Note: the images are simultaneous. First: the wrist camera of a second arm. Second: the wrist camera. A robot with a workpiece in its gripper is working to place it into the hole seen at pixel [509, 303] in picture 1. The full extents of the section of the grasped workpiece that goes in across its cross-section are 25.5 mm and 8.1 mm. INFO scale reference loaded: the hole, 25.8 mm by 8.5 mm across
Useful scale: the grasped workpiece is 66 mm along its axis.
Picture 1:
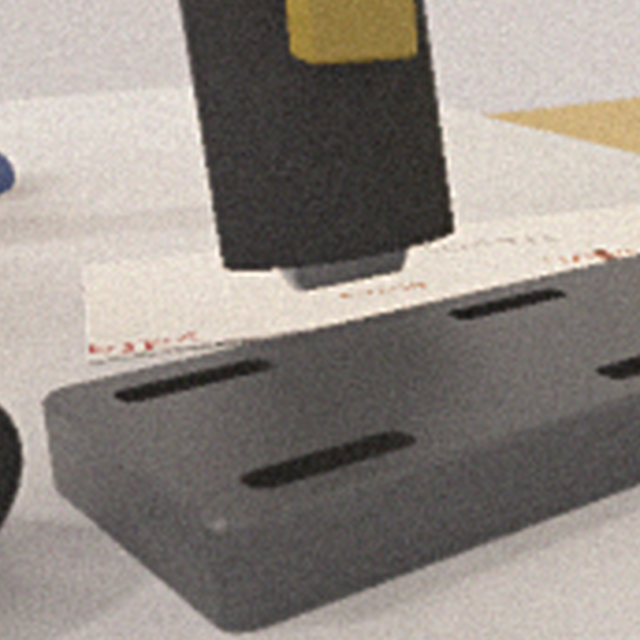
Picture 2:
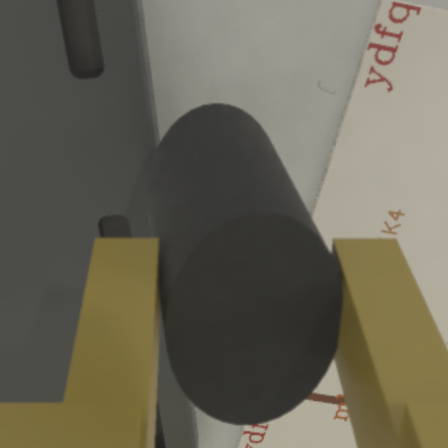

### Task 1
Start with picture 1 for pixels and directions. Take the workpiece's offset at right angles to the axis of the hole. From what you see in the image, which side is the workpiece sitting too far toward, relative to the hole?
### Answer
The left
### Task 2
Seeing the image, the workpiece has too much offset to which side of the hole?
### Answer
The left
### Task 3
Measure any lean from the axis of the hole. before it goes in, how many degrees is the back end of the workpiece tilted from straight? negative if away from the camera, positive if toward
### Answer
-5°
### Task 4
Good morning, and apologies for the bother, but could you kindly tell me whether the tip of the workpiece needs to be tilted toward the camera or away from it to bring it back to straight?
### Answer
Away
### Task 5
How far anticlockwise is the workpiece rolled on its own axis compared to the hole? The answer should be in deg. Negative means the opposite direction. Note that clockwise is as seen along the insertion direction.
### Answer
-6
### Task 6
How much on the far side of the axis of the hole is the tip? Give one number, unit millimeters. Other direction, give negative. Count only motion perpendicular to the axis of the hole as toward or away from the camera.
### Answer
+13.3
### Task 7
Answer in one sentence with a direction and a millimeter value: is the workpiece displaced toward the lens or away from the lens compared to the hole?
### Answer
It is displaced 13.3 mm away from the lens.
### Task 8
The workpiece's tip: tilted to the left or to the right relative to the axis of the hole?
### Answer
right
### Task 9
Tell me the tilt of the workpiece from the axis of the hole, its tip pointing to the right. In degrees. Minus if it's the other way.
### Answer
+3
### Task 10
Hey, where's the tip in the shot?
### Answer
x=348, y=279
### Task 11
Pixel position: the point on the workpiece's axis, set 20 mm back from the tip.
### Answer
x=334, y=184
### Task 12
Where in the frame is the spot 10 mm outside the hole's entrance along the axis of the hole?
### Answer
x=506, y=256
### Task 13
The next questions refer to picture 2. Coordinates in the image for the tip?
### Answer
x=210, y=184
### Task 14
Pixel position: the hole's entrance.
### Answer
x=119, y=257
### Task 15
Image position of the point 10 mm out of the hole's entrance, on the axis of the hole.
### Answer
x=116, y=276
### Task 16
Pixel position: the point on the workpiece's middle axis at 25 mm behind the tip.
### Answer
x=224, y=228
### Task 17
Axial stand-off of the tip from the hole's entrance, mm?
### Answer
4.1 mm
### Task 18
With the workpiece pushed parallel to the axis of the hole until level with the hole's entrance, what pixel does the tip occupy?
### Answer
x=210, y=177
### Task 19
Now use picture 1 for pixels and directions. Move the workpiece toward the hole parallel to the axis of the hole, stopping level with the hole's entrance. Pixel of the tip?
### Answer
x=350, y=298
